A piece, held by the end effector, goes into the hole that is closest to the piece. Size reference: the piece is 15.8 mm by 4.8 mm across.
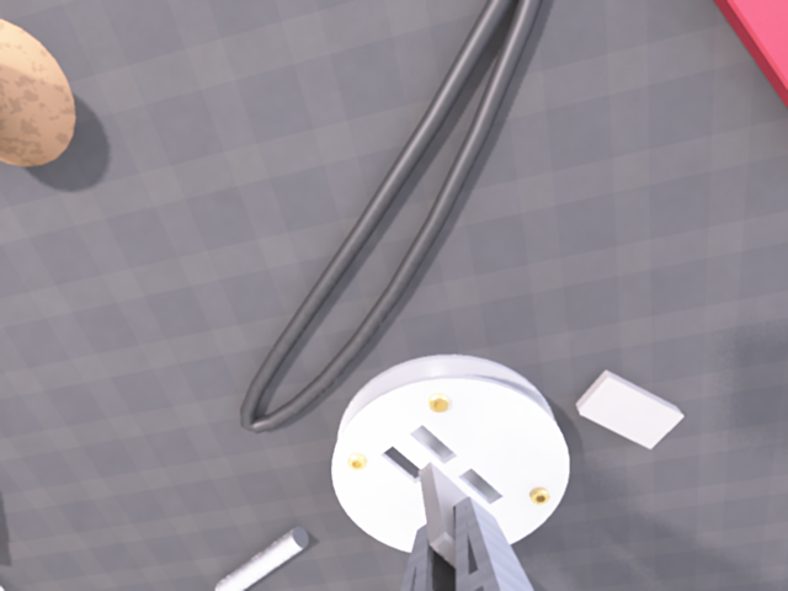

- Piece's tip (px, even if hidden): (442, 481)
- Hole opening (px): (433, 444)
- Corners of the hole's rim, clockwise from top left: (408, 434), (422, 423), (458, 455), (443, 465)
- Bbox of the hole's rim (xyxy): [408, 423, 458, 465]
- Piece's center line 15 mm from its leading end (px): (450, 516)
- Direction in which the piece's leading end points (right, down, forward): [-0.04, -0.19, 0.98]
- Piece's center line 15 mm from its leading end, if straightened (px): (446, 526)
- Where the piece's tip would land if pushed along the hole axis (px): (440, 451)
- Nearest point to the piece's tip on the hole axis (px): (435, 475)

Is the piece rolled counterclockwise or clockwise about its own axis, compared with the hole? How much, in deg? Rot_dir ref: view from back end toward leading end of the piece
1 degree counterclockwise

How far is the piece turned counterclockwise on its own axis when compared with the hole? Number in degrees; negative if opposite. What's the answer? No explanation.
1

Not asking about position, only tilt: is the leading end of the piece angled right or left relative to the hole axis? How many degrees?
5 degrees left

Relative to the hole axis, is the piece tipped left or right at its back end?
Right

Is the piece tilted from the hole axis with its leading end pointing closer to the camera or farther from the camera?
Farther

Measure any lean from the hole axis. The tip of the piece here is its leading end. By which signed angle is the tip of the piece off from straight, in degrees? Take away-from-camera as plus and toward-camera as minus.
+13°

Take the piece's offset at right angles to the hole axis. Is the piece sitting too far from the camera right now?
Yes

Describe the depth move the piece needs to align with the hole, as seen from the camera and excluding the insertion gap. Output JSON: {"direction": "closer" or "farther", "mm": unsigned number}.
{"direction": "closer", "mm": 2.7}
